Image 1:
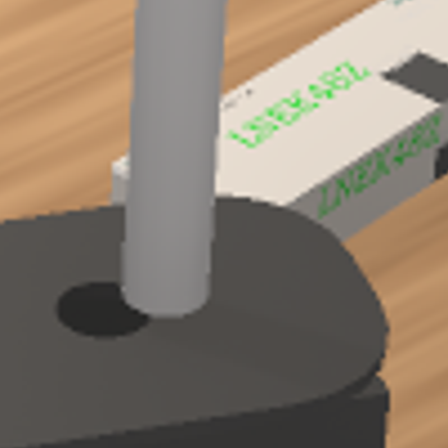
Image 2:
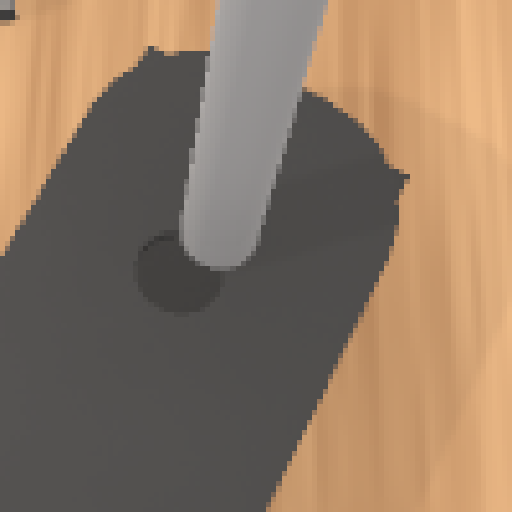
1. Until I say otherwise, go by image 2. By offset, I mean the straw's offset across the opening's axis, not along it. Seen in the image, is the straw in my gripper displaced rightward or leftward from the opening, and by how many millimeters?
Rightward, 4 mm
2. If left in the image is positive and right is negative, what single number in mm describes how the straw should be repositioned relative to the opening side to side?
+4 mm
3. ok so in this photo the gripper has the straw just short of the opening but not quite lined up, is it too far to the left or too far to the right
too far to the right
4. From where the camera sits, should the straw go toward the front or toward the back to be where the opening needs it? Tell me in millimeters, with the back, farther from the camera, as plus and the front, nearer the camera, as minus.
-5 mm
